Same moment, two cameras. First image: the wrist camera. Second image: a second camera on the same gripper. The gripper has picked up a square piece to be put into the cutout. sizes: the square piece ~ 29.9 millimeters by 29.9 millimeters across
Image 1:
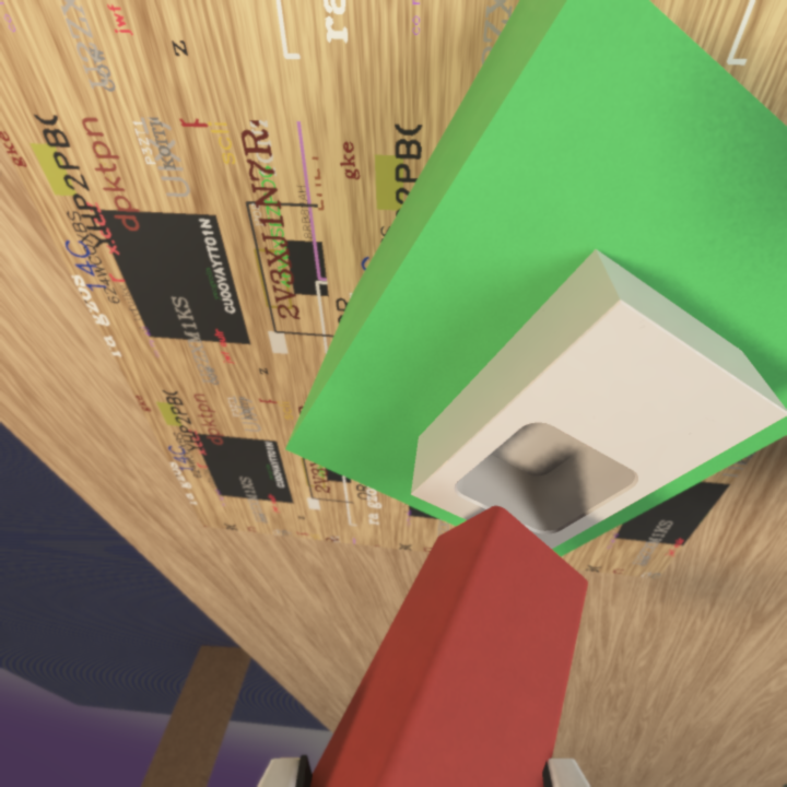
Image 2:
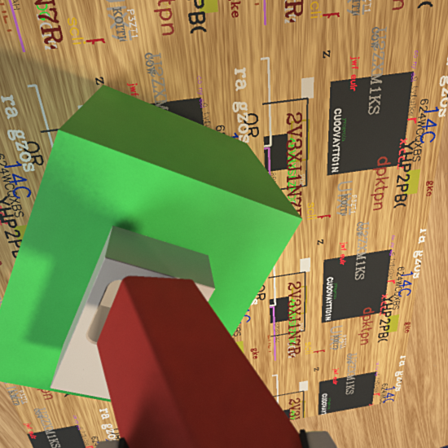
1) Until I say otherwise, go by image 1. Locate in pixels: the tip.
(506, 559)

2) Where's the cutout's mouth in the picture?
(541, 485)

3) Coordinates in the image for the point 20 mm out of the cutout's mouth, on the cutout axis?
(551, 557)

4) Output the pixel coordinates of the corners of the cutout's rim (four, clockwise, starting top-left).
(449, 490), (534, 418), (644, 478), (547, 536)

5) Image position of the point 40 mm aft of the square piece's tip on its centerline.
(445, 722)

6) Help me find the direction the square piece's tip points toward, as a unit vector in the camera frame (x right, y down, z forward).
[0.46, -0.54, 0.70]

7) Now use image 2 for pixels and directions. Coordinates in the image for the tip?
(147, 312)

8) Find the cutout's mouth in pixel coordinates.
(137, 320)

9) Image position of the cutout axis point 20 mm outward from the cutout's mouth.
(133, 364)

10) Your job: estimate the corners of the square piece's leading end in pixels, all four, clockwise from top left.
(123, 275), (195, 279), (167, 344), (94, 348)

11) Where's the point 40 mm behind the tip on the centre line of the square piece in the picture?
(195, 417)

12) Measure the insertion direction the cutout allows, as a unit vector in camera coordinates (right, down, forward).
[-0.11, -0.35, 0.93]

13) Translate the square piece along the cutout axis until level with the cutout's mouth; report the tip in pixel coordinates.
(148, 287)

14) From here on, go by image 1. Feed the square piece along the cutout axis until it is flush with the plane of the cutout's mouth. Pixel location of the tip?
(504, 517)

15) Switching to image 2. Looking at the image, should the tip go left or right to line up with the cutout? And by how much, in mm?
Left, 3.7 mm

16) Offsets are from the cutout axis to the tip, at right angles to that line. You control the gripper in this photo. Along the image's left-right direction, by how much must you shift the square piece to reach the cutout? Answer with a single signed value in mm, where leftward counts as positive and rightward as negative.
+3.7 mm

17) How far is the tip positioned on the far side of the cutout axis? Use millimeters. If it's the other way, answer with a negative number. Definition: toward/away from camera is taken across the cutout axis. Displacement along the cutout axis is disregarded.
-17.3

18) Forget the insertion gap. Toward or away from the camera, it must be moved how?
Away from the camera
